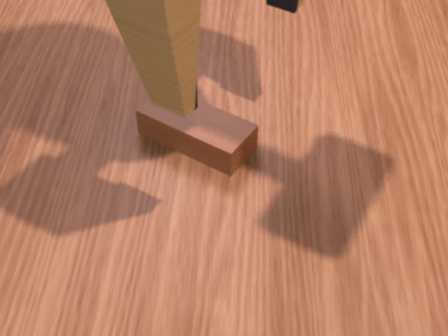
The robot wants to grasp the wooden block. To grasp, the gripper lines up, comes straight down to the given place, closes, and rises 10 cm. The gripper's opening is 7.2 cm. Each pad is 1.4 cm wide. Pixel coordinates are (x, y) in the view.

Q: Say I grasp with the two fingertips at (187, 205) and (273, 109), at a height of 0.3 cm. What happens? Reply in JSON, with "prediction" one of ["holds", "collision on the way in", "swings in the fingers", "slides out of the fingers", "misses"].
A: {"prediction": "holds"}
